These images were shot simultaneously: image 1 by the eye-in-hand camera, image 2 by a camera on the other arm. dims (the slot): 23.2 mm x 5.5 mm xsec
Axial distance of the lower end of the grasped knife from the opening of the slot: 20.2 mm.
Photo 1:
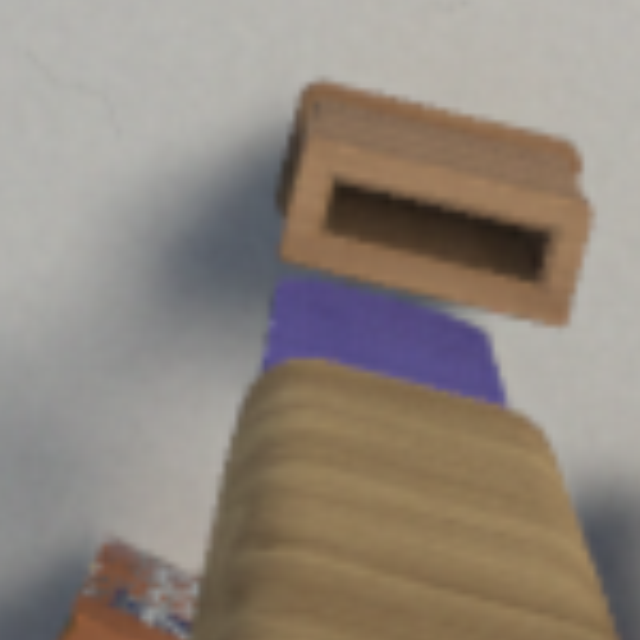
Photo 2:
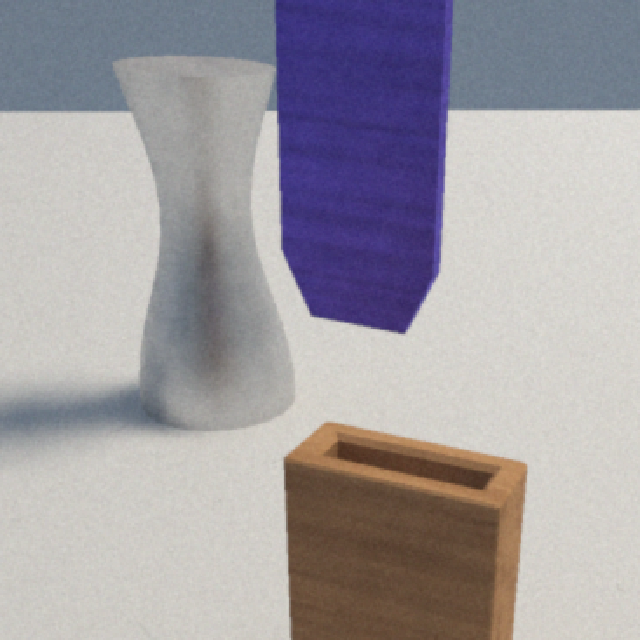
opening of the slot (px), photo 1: [435, 233]
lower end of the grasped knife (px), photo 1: [379, 301]
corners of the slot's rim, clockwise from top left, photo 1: [332, 181], [551, 234], [539, 286], [320, 233]
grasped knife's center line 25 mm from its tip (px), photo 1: [382, 349]
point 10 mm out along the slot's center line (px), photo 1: [437, 248]
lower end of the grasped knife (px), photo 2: [358, 324]
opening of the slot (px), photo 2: [406, 459]
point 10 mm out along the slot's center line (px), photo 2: [408, 392]
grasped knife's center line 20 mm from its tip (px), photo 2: [360, 157]
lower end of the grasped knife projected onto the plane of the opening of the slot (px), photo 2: [358, 467]
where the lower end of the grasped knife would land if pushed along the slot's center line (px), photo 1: [379, 267]

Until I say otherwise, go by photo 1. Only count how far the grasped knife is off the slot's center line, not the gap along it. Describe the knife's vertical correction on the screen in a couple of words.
Move it up

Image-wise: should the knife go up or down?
Up

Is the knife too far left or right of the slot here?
left

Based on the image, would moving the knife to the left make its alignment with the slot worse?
Yes

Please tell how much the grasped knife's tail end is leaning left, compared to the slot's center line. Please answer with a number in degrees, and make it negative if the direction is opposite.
-1

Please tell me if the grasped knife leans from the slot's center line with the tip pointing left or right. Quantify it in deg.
1° left

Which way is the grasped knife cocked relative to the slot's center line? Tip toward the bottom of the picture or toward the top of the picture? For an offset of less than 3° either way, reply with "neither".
neither
